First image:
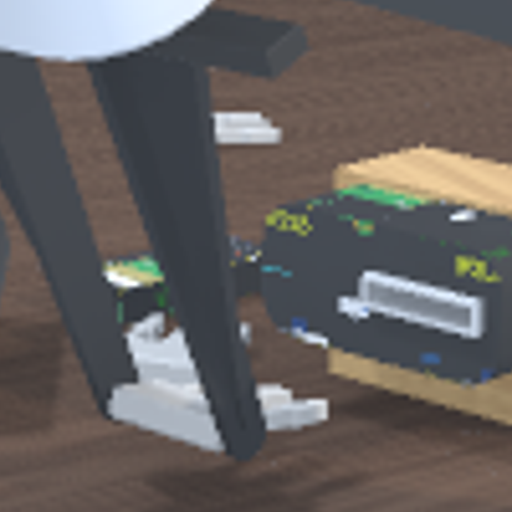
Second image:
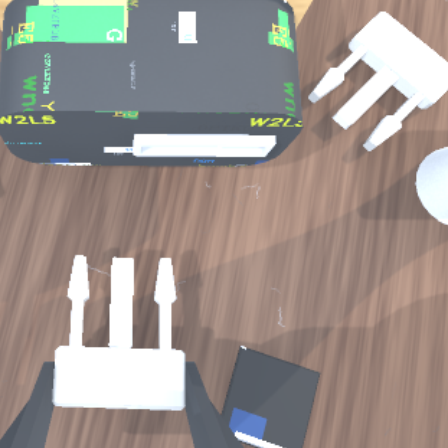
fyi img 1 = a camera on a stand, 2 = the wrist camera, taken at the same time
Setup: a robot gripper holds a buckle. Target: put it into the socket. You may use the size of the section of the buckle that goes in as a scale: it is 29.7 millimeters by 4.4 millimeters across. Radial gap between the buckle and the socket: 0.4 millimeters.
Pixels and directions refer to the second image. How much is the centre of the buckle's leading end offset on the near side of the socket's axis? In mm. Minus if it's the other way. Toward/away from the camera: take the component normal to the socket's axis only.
-19.4
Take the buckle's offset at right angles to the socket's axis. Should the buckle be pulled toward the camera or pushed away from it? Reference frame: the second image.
pulled
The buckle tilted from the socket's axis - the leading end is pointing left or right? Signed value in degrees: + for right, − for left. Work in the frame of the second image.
1
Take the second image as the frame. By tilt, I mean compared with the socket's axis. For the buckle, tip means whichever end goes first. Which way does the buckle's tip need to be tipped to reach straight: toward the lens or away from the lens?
Toward the lens, by 6°.
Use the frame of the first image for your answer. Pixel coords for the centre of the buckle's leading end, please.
(283, 397)
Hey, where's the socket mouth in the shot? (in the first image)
(418, 305)
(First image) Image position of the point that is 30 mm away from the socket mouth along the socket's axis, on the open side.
(334, 332)
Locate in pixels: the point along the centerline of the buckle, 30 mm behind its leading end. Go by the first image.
(192, 414)
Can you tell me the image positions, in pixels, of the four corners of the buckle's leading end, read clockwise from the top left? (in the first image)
(241, 374), (328, 401), (326, 420), (239, 393)
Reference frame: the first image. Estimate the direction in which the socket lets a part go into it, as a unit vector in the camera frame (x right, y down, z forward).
[0.57, -0.26, 0.78]
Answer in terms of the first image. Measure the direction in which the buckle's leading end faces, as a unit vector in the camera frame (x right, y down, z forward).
[0.58, -0.16, 0.80]
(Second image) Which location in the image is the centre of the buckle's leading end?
(122, 259)
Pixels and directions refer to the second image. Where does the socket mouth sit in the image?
(202, 150)
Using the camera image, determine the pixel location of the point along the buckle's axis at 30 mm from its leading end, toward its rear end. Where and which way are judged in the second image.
(119, 370)
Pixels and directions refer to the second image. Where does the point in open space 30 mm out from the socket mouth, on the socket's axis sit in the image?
(205, 271)
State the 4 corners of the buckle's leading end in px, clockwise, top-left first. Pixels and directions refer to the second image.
(74, 255), (171, 258), (169, 262), (76, 259)
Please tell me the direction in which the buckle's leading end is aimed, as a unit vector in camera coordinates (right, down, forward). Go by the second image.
[0.03, -0.95, 0.31]
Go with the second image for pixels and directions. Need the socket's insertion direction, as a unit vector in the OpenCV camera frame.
[0.01, -0.98, 0.20]
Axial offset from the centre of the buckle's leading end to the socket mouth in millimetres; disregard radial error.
24.0 mm
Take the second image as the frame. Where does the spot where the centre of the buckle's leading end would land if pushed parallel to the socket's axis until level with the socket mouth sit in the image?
(123, 177)
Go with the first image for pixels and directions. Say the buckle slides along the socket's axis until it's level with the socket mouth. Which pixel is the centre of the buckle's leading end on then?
(350, 373)
